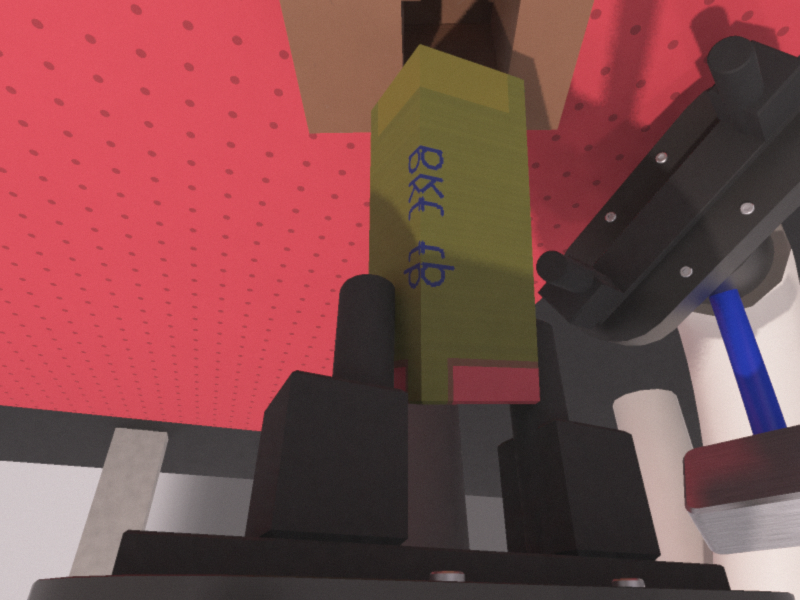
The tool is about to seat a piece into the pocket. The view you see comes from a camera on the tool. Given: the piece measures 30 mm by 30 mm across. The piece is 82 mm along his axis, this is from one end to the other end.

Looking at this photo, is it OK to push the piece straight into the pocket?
No. Swing the piece's back end 3° right and 21° to the near side, pivoting on its leading end. Turn it 27° counterclockwise, as seen from its back end. Move the piece 4.5 mm right and 1.1 mm to the far side. Then guide it straight in.

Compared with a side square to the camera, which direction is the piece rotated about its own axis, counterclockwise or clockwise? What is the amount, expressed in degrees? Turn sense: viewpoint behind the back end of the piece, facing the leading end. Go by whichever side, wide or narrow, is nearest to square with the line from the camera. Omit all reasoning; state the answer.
30° clockwise
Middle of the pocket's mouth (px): (456, 56)
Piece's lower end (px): (443, 93)
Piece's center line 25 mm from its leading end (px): (444, 180)
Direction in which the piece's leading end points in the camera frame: [0.00, -0.98, 0.19]
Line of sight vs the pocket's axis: 32°
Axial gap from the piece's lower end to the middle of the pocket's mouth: 18.0 mm
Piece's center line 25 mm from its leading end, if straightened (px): (447, 157)
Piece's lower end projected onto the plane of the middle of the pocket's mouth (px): (441, 54)
